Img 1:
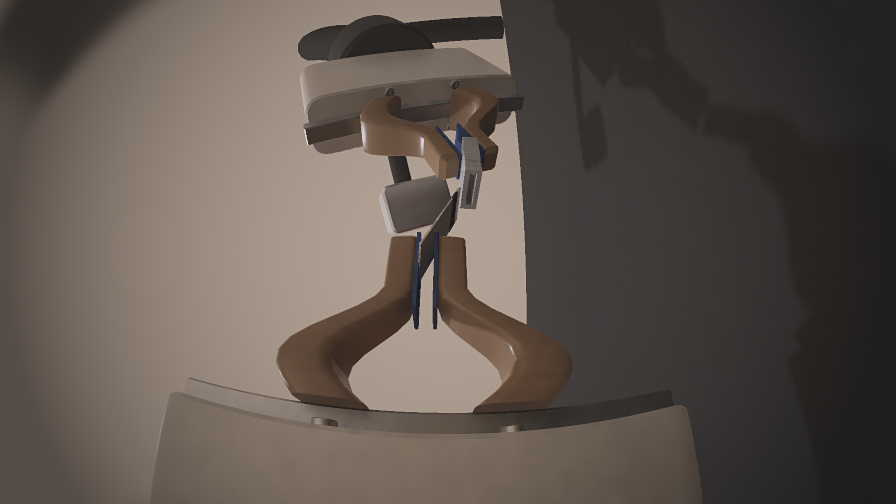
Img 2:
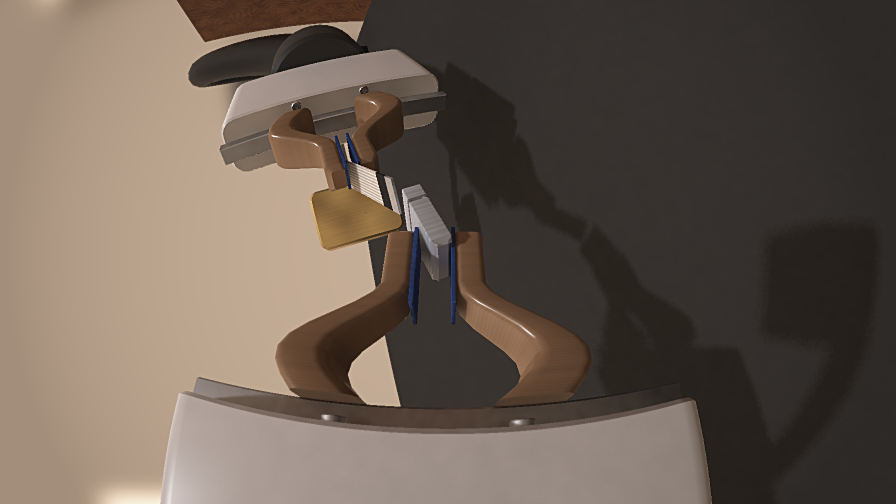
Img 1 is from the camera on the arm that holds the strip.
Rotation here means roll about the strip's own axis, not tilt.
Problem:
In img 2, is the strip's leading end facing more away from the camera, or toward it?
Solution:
toward
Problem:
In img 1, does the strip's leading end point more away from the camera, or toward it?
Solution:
away
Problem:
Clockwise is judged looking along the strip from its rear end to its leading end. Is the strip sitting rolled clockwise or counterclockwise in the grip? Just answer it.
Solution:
clockwise
